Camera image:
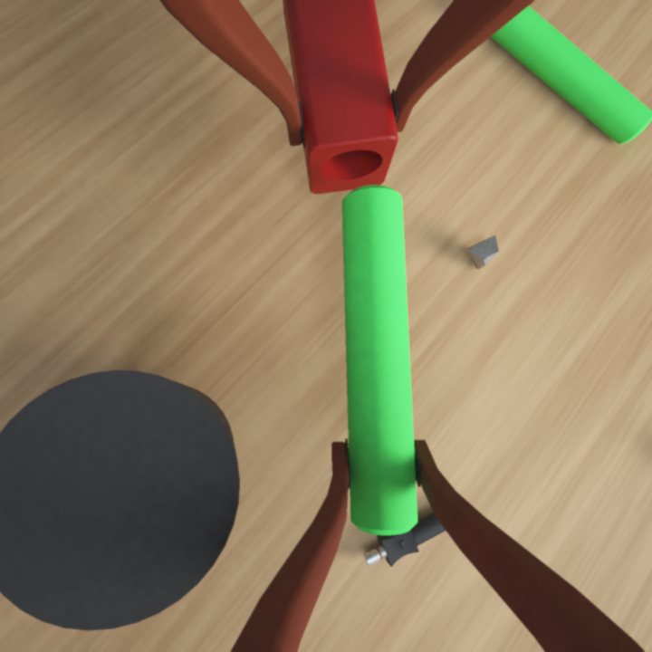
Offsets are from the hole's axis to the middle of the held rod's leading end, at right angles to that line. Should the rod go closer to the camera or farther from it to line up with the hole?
Farther
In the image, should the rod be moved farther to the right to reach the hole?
No
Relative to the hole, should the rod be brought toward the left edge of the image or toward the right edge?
It should be brought toward the left edge.
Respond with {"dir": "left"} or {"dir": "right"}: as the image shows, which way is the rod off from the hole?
{"dir": "right"}
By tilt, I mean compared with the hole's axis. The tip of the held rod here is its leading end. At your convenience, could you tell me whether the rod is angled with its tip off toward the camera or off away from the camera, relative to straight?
Away
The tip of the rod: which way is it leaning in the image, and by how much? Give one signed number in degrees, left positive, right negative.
-7°
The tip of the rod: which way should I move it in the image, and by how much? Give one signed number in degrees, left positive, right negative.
7°
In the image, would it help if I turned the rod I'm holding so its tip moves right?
No
